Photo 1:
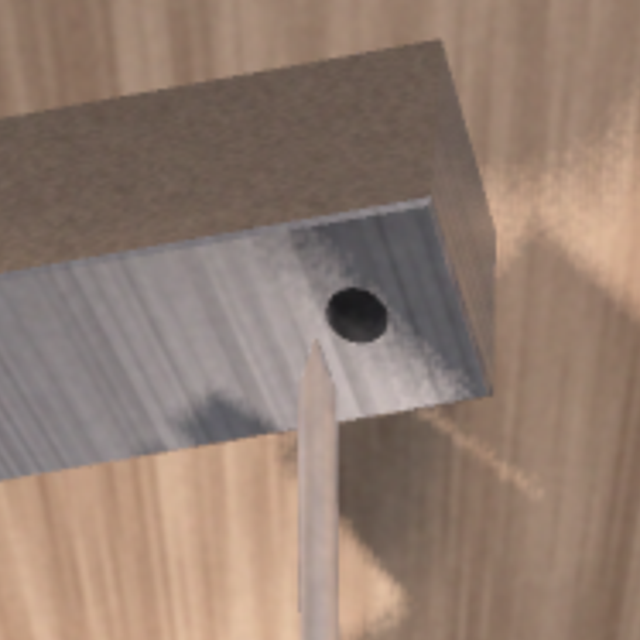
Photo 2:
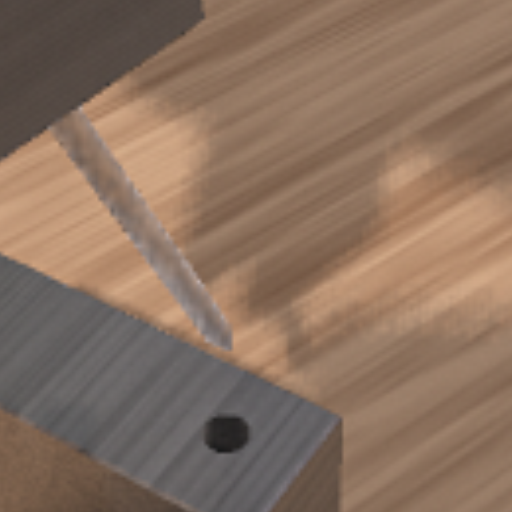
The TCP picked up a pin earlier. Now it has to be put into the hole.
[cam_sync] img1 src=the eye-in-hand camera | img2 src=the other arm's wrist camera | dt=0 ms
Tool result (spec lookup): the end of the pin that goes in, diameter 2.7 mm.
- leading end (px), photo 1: [316, 341]
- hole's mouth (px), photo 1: [357, 316]
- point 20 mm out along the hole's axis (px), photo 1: [340, 469]
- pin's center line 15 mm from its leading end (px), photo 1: [318, 518]
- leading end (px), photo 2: [230, 349]
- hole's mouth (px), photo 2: [226, 433]
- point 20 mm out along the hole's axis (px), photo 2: [214, 296]
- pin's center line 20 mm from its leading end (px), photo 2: [160, 252]
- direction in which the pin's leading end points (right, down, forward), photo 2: [0.29, 0.39, 0.87]
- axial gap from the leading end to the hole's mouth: 8.6 mm
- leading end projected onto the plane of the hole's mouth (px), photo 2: [234, 404]
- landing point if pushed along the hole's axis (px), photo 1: [325, 279]

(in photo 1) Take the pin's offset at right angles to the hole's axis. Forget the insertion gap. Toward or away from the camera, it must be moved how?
Away from the camera

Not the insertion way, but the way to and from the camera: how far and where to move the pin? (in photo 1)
2.5 mm farther from the camera

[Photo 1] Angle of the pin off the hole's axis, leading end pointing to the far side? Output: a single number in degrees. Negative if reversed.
-20

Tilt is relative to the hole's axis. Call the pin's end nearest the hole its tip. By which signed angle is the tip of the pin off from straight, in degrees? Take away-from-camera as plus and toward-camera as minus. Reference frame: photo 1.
-20°

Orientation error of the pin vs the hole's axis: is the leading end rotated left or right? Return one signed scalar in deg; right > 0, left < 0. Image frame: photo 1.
-6

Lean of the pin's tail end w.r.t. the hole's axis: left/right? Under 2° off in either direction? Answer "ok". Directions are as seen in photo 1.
right

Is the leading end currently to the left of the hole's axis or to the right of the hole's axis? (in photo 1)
left
